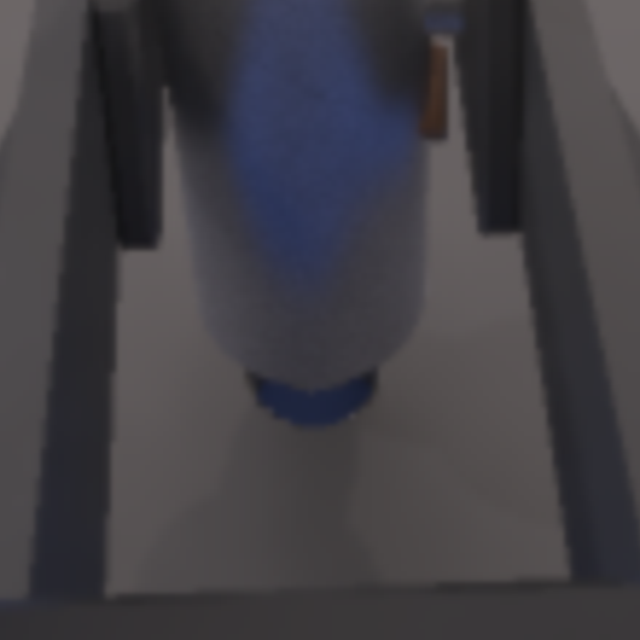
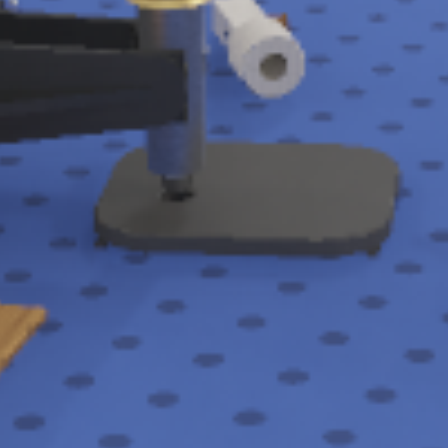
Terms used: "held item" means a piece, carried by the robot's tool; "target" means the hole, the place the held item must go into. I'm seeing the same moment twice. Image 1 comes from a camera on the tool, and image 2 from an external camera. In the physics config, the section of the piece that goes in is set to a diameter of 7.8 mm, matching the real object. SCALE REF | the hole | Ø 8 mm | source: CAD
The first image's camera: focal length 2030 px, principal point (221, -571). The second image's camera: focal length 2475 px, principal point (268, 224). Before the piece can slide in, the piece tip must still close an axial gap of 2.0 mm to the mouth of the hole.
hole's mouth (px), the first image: (313, 365)
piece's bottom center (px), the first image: (313, 343)
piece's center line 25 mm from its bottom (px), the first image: (297, 49)
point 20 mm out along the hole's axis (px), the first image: (303, 138)
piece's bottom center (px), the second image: (177, 186)
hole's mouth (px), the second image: (177, 194)
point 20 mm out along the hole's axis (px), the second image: (174, 118)
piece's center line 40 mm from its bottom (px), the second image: (171, 31)
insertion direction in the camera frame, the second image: [0.02, 0.92, 0.40]
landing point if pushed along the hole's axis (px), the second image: (177, 194)
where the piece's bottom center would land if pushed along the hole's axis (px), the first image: (314, 364)
